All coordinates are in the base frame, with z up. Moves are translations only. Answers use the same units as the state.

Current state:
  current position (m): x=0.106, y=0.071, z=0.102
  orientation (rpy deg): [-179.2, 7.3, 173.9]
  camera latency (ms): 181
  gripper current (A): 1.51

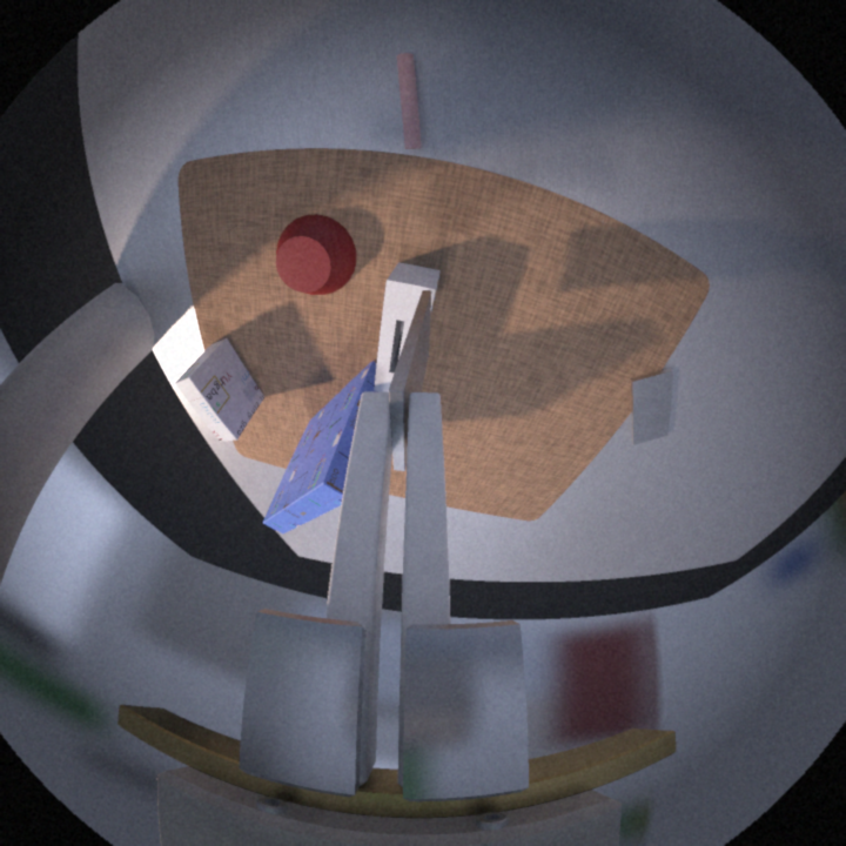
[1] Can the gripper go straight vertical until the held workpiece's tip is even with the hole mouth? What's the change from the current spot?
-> x=0.000, y=0.000, z=-0.013

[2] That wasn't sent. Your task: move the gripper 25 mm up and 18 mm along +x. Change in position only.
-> x=0.018, y=0.000, z=0.025
